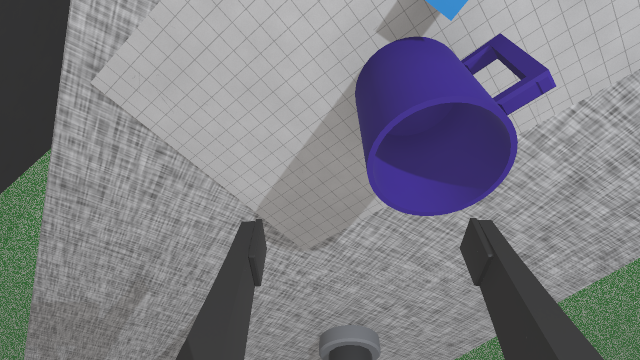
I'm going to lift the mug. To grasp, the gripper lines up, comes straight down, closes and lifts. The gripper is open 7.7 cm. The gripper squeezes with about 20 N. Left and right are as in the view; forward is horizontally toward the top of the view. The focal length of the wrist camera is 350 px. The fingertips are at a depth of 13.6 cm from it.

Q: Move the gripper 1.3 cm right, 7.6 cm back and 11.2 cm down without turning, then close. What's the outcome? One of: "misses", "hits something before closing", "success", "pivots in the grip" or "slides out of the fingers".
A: misses
